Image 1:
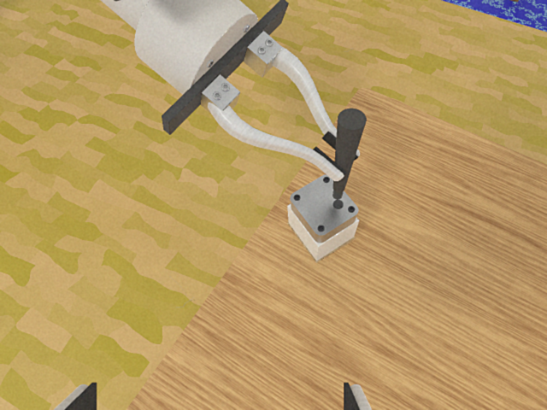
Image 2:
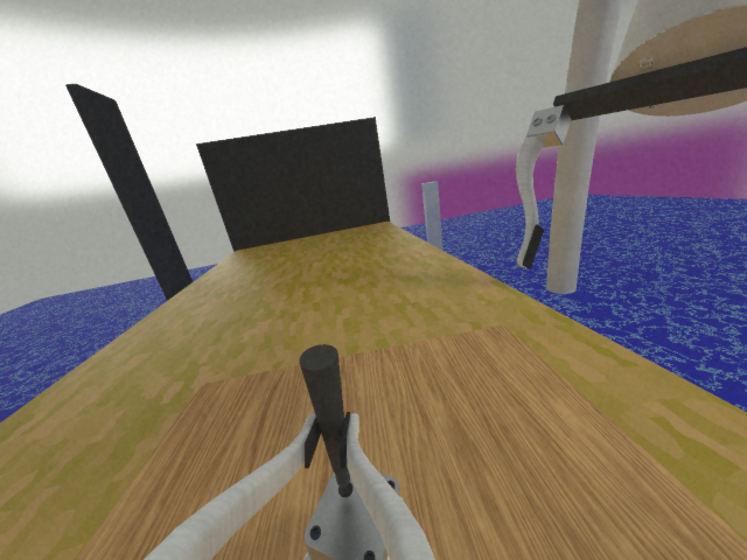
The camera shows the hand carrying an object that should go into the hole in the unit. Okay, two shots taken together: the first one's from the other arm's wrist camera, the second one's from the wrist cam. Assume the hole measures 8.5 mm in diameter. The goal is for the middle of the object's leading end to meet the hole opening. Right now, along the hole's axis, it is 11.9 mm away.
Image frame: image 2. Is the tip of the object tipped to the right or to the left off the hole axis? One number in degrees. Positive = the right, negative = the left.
3
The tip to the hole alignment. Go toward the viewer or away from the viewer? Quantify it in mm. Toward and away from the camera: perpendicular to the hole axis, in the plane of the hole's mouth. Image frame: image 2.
2.0 mm away
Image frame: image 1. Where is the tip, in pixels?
(337, 195)
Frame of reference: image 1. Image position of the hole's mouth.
(338, 204)
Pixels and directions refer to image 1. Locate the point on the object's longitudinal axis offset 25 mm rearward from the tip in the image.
(340, 177)
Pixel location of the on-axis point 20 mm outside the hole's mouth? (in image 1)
(340, 192)
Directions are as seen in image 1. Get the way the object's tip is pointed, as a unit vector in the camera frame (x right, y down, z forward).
[0.05, 0.49, 0.87]
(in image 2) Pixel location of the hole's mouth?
(345, 489)
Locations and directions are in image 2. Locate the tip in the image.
(343, 479)
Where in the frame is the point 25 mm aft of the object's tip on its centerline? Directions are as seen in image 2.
(337, 449)
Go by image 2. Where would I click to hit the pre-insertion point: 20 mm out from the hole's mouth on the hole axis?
(342, 466)
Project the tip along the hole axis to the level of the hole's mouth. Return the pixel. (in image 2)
(345, 493)
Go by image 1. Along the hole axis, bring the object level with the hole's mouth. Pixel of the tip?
(336, 202)
